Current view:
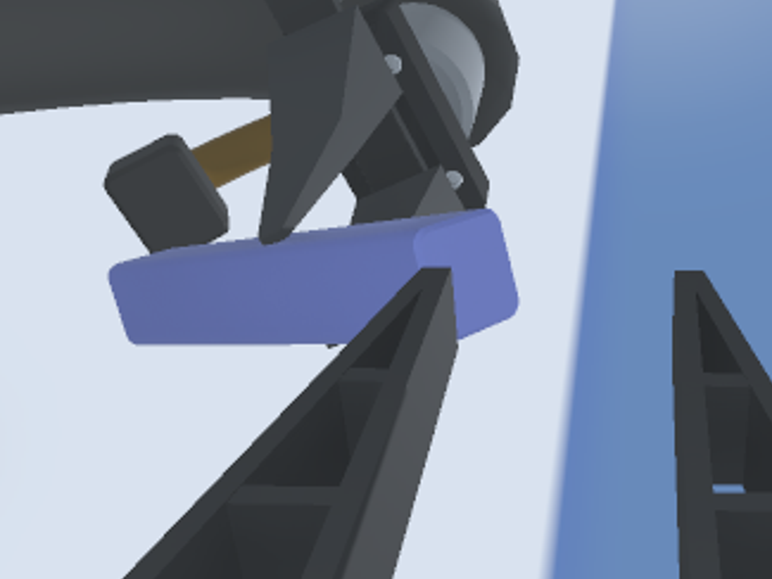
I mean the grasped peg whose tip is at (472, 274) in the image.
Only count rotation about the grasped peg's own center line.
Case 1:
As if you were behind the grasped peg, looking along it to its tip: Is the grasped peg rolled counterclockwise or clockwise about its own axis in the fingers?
counterclockwise
